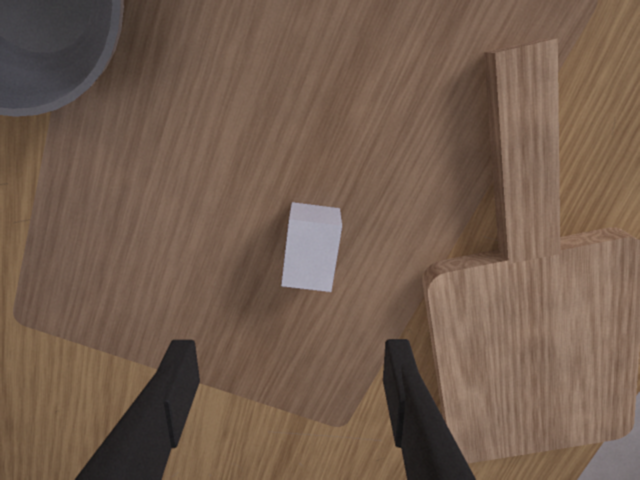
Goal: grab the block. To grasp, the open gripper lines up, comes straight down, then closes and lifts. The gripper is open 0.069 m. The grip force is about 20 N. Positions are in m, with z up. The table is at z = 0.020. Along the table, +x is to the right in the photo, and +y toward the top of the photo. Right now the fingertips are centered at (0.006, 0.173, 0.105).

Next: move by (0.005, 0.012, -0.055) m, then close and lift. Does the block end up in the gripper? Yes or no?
No

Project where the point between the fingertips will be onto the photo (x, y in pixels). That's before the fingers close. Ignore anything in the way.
(308, 266)

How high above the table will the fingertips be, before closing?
0.030 m

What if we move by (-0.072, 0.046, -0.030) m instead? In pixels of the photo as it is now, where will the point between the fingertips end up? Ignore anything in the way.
(108, 215)

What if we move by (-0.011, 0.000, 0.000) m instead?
(262, 361)

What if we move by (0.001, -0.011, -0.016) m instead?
(296, 357)
